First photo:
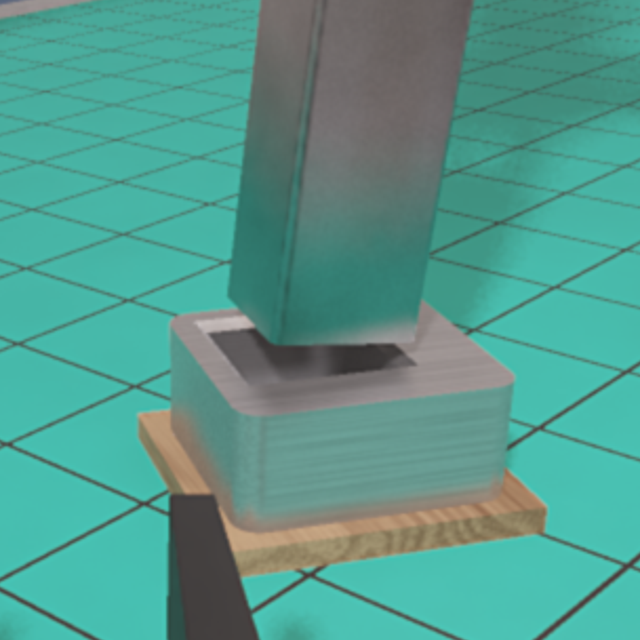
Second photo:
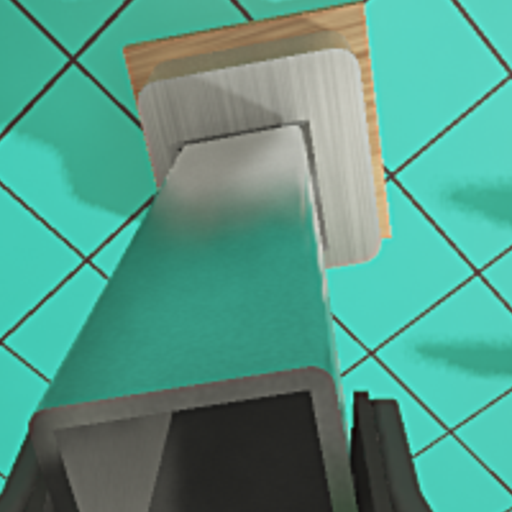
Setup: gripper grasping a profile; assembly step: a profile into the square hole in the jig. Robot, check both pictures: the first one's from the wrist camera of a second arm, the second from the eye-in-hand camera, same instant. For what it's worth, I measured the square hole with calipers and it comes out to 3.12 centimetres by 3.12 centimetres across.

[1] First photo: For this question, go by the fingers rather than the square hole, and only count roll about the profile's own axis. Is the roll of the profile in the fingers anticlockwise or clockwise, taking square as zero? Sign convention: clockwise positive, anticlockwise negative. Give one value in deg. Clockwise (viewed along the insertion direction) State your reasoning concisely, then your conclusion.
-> Across its tip, its midline runs from (247, 318) to (386, 316)
Square in the fingers, that would run from (244, 313) to (391, 320)
So it's rolled about 10° anticlockwise
Answer: -10
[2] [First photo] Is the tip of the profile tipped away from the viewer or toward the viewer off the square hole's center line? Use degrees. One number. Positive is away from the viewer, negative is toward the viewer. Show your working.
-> Tip at (317, 317)
50 mm back along its center line: (354, 61)
If it were straight, that would be at (329, 62)
The difference has a component of 2.3 px away from the viewer
At about 1.11 px/mm, that's 2.3 / 1.11 = 2.1 mm
Its tail end leans asin(2.1 / 50) = 2° that way, so its tip points toward the viewer
Answer: -2
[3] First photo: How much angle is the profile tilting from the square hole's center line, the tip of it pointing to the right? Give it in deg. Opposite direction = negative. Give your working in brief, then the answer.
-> Tip at (317, 317)
50 mm back along its center line: (354, 61)
If it were straight, that would be at (329, 62)
The difference has a component of 25.6 px to the right
At about 5.48 px/mm, that's 25.6 / 5.48 = 4.7 mm
Its tail end leans asin(4.7 / 50) = 5° that way, so its tip points to the left
Answer: -5
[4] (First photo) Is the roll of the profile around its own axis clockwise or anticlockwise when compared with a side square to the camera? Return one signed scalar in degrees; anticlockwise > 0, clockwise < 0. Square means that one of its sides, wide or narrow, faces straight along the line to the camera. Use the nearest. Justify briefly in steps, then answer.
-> Across its tip, its midline runs from (247, 318) to (386, 316)
Square to the camera, that would run from (243, 307) to (393, 326)
So it's rolled about 24° anticlockwise
Answer: 24
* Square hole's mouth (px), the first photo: (302, 342)
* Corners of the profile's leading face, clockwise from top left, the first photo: (223, 293), (358, 292), (418, 342), (272, 345)
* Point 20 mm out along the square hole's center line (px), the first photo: (305, 247)
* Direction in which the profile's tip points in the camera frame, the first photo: [-0.07, 0.90, 0.44]
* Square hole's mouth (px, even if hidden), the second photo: (250, 198)
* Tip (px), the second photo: (251, 195)
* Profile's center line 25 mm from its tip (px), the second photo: (247, 223)
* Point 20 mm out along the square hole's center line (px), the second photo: (249, 228)
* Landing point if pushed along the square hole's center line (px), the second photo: (252, 187)
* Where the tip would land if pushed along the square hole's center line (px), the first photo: (316, 342)
